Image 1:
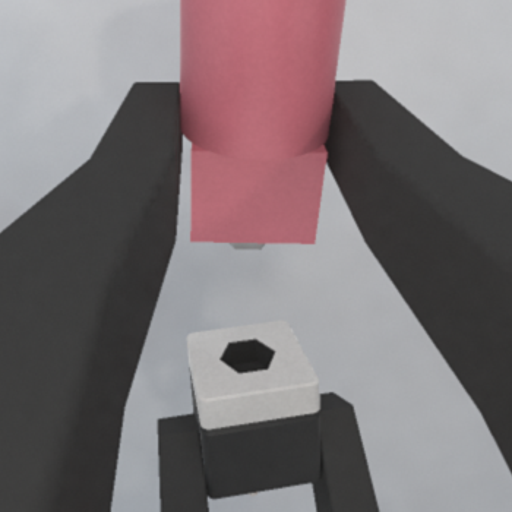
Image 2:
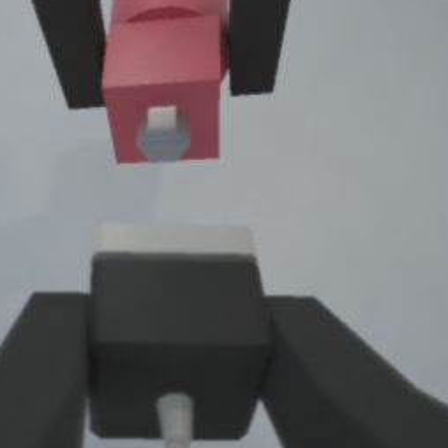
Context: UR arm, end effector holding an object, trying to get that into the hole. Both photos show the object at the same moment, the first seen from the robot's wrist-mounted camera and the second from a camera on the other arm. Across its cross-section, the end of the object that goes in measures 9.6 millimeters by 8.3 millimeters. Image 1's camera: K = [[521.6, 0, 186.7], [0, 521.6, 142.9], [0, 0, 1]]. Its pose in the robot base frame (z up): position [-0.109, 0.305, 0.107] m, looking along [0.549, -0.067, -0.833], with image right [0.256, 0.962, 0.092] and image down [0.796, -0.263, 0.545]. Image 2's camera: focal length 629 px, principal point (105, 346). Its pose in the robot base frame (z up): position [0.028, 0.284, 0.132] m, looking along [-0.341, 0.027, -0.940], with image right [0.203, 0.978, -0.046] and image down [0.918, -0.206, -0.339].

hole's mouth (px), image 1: (247, 355)
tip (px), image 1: (246, 236)
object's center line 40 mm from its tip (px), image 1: (260, 13)
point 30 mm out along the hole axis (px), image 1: (239, 217)
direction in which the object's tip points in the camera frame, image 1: [0.00, 0.90, 0.44]
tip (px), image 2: (162, 146)
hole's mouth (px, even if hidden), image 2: (167, 276)
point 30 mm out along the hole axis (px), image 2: (160, 163)
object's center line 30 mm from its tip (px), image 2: (168, 35)
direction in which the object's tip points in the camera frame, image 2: [-0.08, 0.89, -0.45]
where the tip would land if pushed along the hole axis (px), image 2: (170, 253)
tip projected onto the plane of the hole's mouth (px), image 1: (253, 370)

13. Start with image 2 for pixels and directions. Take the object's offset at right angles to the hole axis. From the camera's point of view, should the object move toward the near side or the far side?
Toward the far side.

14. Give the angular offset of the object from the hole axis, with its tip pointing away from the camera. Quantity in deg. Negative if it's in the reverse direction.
+12

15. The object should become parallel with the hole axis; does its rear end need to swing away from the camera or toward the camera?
away

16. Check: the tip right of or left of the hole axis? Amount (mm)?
right, 1 mm

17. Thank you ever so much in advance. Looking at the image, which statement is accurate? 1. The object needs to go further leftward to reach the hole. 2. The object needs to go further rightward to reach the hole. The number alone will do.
1

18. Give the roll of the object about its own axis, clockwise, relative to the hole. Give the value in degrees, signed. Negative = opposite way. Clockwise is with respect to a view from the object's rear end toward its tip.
+8

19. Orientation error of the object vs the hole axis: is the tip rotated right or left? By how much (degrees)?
left, 5°

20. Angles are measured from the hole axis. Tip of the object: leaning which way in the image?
Left

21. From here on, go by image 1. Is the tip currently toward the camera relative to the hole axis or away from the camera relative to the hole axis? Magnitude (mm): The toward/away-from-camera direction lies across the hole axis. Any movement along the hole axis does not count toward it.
toward, 5 mm

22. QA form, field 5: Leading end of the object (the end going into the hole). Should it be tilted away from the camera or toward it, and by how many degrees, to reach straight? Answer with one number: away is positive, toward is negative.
-12°

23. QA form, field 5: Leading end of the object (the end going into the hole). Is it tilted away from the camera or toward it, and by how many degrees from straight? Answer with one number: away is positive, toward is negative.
12°
